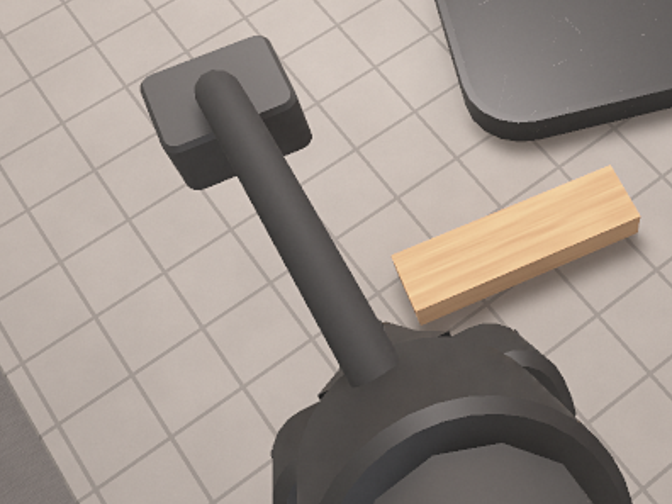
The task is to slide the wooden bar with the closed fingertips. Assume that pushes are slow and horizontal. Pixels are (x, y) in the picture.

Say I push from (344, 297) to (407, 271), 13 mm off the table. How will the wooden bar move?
It slides along with almost no turn.
